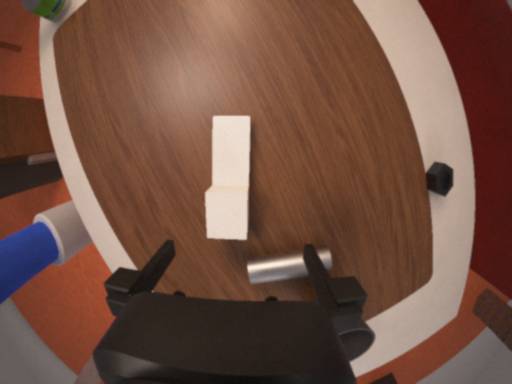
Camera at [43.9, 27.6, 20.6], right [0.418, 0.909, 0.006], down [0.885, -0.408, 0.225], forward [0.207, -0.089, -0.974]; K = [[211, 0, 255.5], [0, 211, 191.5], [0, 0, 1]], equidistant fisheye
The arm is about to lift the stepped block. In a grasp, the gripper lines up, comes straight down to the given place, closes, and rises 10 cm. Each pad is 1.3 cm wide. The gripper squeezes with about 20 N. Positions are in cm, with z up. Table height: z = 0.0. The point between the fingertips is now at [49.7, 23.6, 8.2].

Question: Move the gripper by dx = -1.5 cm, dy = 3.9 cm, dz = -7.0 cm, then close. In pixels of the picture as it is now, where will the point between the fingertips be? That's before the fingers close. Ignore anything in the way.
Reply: [273, 186]

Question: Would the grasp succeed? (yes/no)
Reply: no

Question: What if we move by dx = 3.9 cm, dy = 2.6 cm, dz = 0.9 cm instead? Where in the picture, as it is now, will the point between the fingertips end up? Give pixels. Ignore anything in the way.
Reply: [296, 287]

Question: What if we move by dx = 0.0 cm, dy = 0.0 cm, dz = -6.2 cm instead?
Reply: [242, 219]

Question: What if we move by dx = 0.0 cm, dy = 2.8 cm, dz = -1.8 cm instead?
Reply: [273, 226]
